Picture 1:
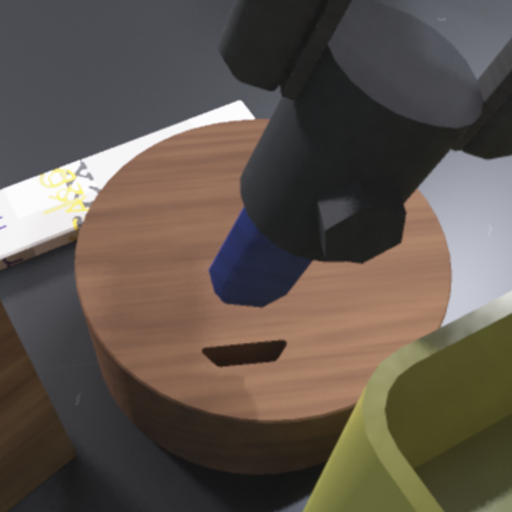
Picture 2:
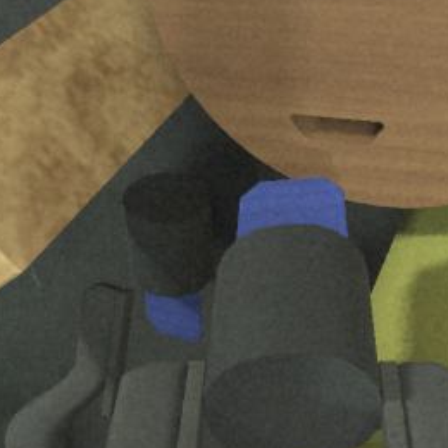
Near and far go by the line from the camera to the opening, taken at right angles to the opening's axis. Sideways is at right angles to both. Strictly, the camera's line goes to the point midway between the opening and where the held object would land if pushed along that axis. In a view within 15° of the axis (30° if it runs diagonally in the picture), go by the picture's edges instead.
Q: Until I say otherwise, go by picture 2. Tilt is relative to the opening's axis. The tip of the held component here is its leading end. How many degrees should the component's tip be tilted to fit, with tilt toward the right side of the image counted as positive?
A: 17°
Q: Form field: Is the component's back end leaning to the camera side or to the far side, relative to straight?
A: The back end leans 10° to the camera side.
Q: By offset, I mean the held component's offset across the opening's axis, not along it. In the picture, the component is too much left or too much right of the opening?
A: Too much left
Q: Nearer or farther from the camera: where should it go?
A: nearer
